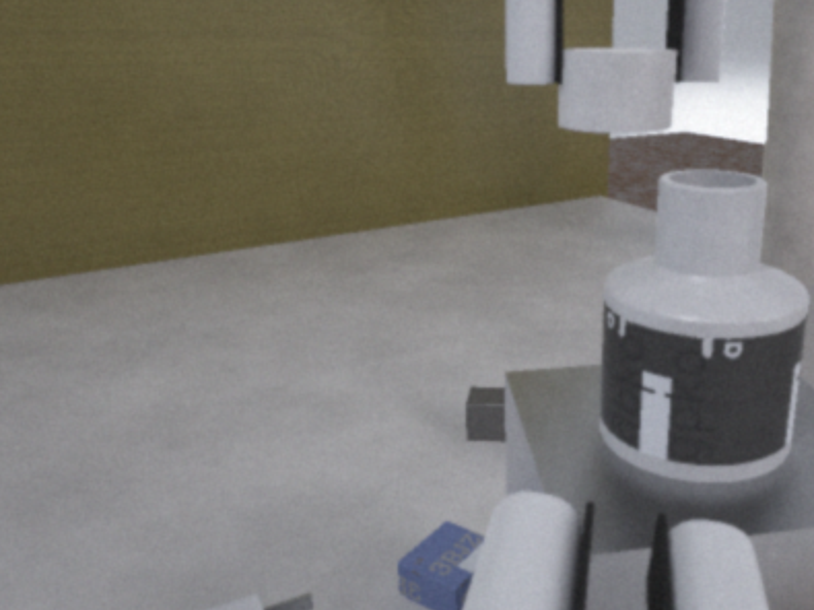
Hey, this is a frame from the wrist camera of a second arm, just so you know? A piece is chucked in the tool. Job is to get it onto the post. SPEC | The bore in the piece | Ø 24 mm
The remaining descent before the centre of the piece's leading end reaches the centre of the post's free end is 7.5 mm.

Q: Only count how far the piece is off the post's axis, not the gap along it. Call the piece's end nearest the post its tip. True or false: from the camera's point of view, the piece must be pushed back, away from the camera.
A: False
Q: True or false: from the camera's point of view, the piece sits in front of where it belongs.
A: False
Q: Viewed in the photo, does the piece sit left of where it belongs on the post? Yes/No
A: Yes
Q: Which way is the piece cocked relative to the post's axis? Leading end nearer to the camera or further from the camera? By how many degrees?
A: 0°
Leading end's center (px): (614, 125)
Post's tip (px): (712, 179)
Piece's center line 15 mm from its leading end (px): (617, 61)
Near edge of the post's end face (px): (715, 189)
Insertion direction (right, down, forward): [-0.01, 0.95, 0.32]
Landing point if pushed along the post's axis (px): (613, 156)
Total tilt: 0°
